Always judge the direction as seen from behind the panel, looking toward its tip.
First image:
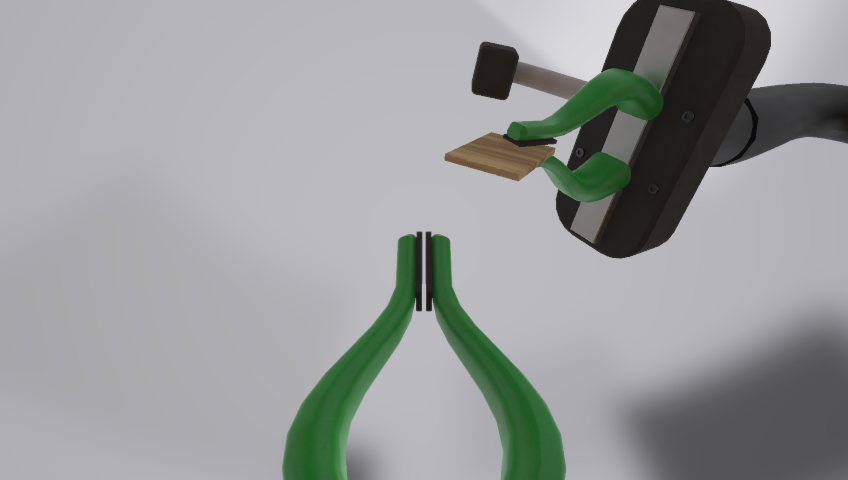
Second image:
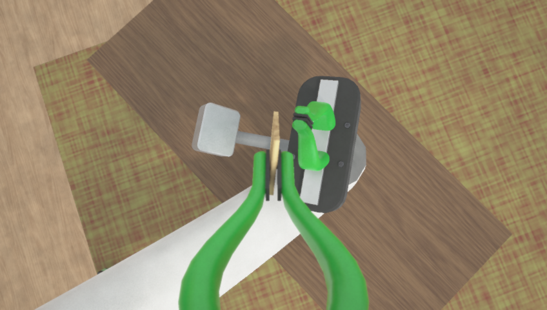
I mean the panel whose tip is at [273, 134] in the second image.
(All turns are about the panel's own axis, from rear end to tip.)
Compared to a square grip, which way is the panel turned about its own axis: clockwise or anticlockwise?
clockwise
